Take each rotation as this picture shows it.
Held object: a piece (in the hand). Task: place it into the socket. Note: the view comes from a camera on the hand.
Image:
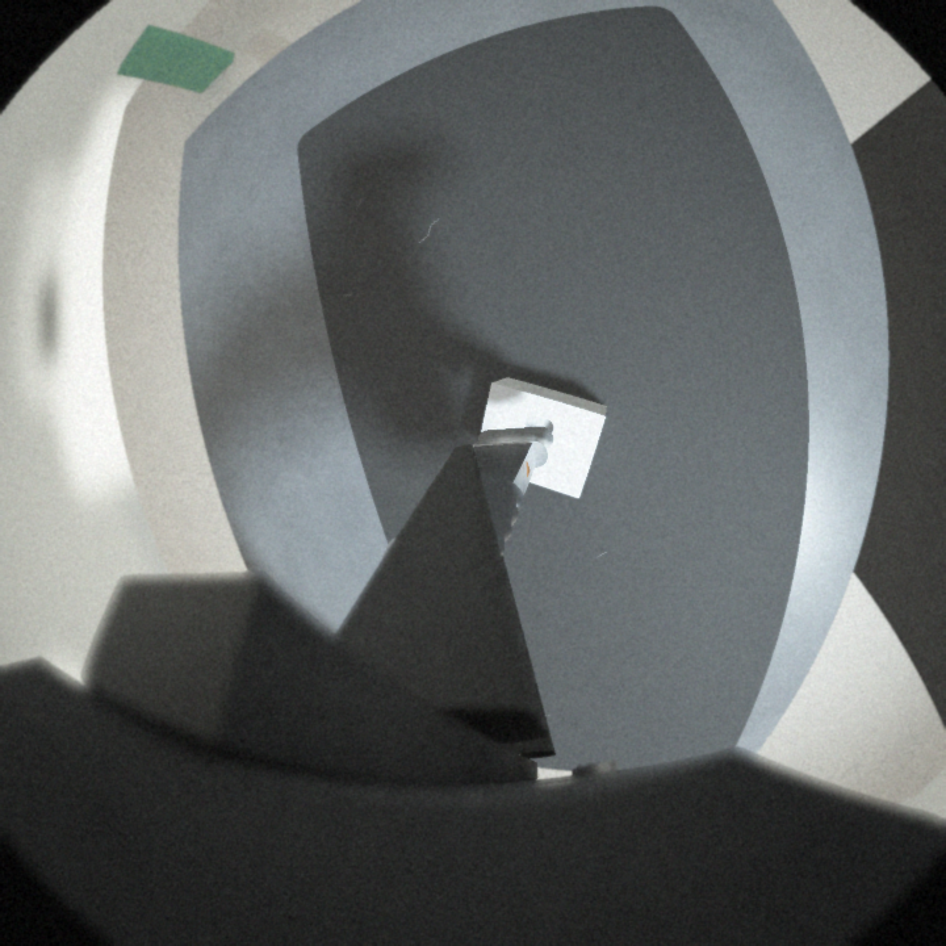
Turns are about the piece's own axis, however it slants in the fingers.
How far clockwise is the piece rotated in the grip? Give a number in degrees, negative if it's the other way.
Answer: -3
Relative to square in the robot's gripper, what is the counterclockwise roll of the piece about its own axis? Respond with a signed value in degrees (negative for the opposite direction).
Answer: 3
